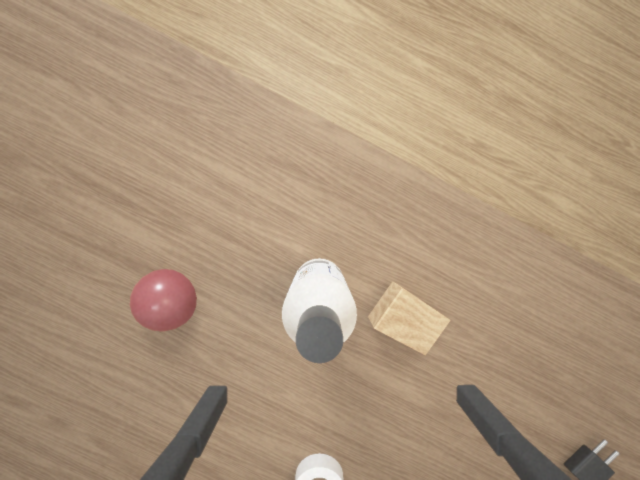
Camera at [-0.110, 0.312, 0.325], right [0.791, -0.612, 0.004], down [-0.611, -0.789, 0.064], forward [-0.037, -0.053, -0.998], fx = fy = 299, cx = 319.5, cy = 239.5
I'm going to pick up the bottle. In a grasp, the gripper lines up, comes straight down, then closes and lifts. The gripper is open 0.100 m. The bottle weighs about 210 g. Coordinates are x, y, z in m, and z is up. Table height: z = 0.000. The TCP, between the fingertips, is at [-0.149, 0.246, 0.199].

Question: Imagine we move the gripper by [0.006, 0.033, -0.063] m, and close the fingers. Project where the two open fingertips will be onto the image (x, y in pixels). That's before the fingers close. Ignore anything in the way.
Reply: [232, 292] and [387, 292]

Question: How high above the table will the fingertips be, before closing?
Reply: 0.136 m

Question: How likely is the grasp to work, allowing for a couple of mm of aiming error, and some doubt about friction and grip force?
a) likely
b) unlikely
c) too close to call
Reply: b
